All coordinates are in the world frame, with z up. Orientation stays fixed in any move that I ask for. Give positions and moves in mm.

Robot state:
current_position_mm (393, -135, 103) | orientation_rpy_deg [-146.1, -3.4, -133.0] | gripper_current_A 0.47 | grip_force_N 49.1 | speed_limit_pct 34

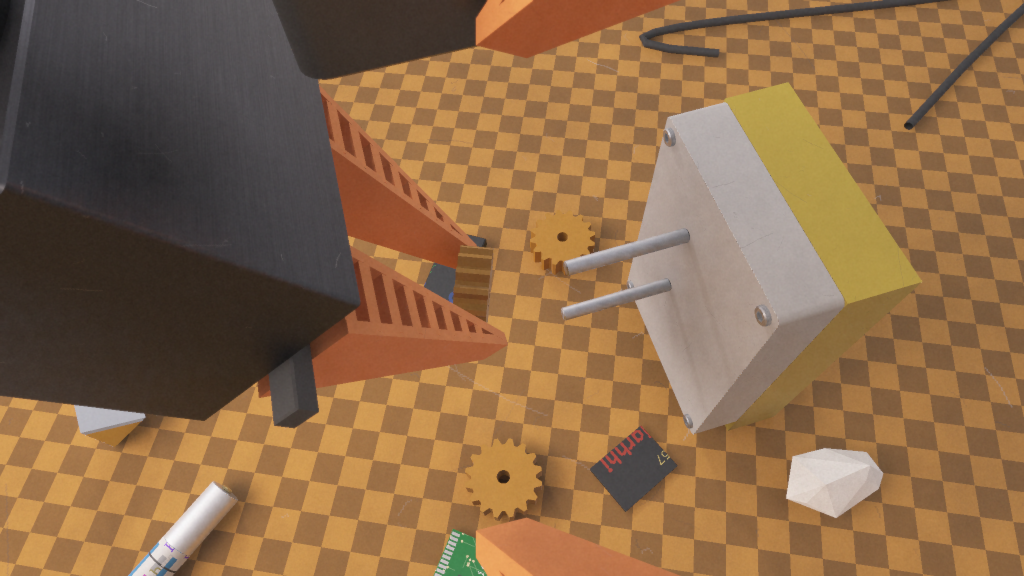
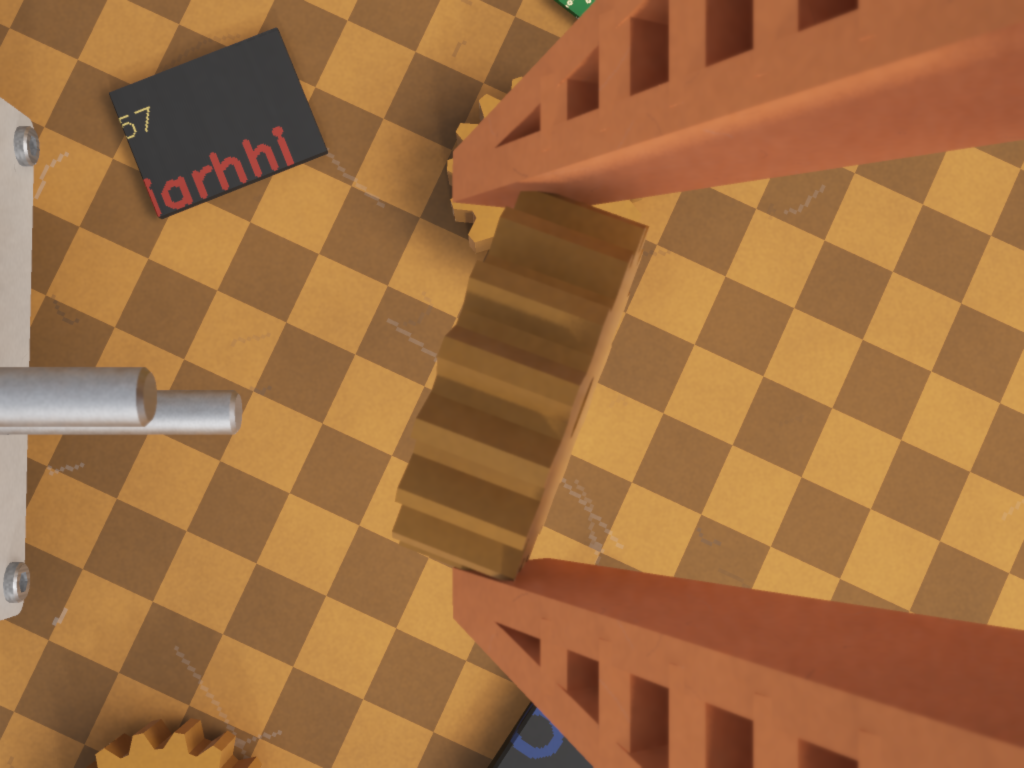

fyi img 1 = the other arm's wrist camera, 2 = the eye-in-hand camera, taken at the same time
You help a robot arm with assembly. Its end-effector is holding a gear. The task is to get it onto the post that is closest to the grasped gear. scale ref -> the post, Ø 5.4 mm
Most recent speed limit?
34%
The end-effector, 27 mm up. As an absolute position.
(393, -135, 130)
